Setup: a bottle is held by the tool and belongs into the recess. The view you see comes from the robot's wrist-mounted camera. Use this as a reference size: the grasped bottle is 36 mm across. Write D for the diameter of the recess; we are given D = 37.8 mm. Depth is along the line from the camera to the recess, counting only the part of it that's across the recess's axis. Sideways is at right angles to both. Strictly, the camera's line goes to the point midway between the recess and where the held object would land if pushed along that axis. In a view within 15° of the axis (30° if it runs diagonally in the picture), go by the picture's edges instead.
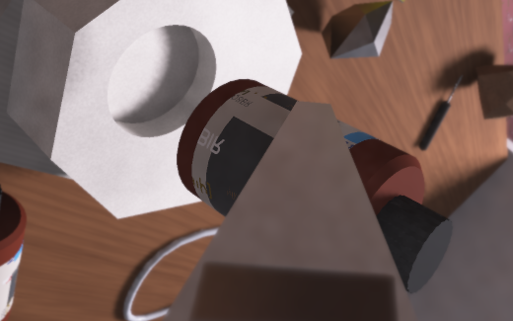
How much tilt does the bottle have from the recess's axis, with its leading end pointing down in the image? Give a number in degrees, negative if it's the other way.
5.5

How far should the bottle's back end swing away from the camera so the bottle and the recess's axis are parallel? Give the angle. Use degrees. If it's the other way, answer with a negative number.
3.3

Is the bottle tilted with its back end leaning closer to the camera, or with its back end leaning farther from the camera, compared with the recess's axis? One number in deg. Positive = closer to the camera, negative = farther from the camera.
3.3

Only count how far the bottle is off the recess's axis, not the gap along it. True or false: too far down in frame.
True

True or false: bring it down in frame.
False

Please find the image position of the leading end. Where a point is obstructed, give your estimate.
[226, 137]

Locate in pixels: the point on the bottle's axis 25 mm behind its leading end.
[290, 175]

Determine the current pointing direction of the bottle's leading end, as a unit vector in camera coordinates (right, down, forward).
[-0.76, -0.40, 0.51]

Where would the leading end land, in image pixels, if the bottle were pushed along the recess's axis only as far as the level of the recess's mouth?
[164, 89]
